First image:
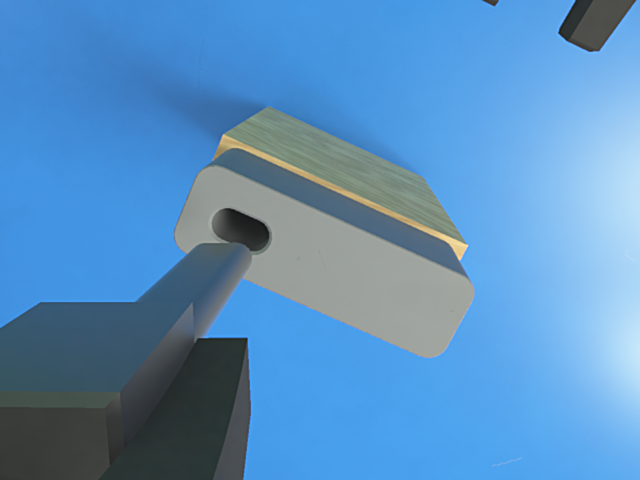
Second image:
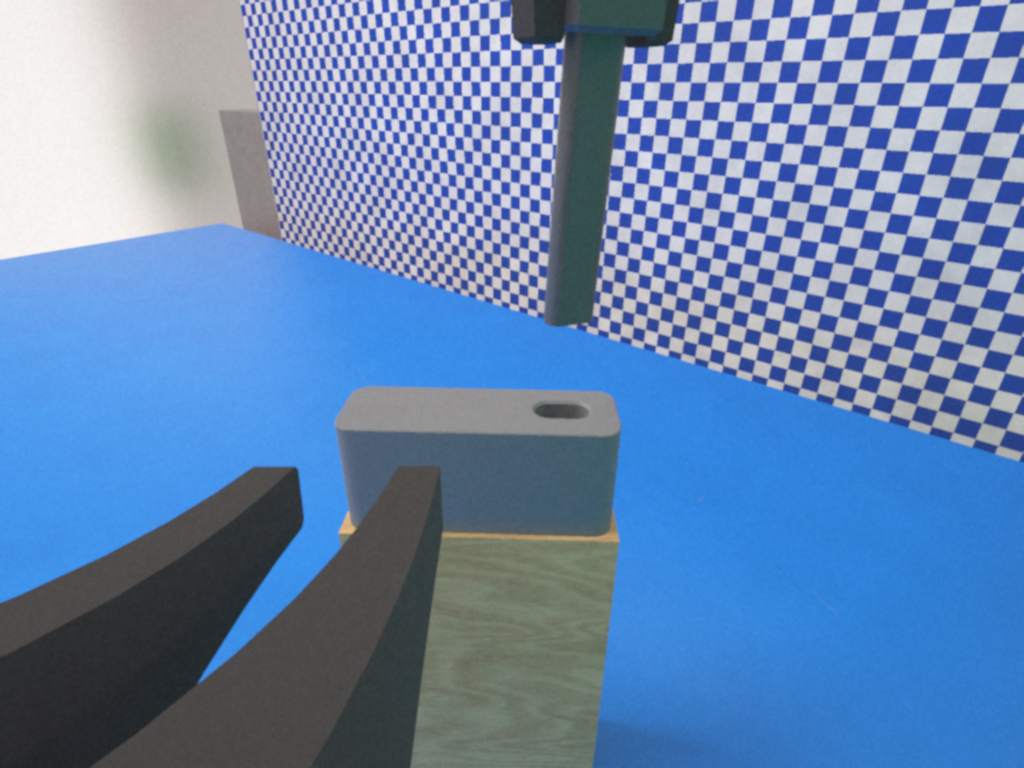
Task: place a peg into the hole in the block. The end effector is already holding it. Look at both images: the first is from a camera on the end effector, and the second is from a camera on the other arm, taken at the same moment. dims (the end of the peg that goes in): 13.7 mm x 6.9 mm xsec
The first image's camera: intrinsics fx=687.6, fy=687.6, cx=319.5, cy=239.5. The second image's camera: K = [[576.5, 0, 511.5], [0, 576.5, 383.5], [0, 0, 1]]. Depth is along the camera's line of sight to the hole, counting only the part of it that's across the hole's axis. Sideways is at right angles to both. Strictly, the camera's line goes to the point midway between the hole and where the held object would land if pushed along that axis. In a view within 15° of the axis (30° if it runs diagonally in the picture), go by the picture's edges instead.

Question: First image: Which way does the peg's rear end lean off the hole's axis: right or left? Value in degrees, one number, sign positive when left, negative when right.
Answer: 2

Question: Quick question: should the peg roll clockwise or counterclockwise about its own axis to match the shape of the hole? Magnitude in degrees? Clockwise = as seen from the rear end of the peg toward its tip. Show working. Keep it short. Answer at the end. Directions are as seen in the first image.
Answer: Across its tip, its midline runs from (190, 258) to (251, 258)
Matched to the hole, that would run from (193, 245) to (249, 270)
So it's rolled about 25° counterclockwise
Answer: 25° clockwise

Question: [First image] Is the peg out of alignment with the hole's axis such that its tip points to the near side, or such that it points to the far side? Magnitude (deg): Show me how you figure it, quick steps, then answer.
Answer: If it were straight, the peg would be seen about 19° from end-on
It's seen about 17° from end-on
Its rear end leans 19 - 17 = 2° to the near side, so its tip points to the far side
Answer: 2° to the far side

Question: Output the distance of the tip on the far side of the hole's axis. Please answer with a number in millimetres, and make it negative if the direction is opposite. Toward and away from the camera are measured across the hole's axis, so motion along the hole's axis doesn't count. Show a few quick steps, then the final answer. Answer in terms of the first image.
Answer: The first image: tip at (221, 258), hole at (240, 230)
The second image: tip at (568, 319), hole at (562, 409)
Let g be the gap along the axis, d the offset away from the first image's camera, and s the offset to the right in the first image
s ≈ -0.4 mm
In the first image it looks 7.3 mm out along the axis: 0.28 g + 0.96 d = 7.3
In the second image it looks 23.5 mm out along the axis: 0.87 g + 0.5 d + 0.04 s = 23.5
Solving: g = 27.2 mm, d = -0.3 mm
Answer: -0.3
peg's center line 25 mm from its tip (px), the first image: (194, 288)
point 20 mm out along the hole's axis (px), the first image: (227, 251)
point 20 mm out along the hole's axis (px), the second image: (565, 345)
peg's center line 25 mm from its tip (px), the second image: (577, 224)
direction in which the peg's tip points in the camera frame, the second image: [-0.04, 0.86, 0.50]
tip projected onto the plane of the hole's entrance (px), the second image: (563, 410)
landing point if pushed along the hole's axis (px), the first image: (239, 228)
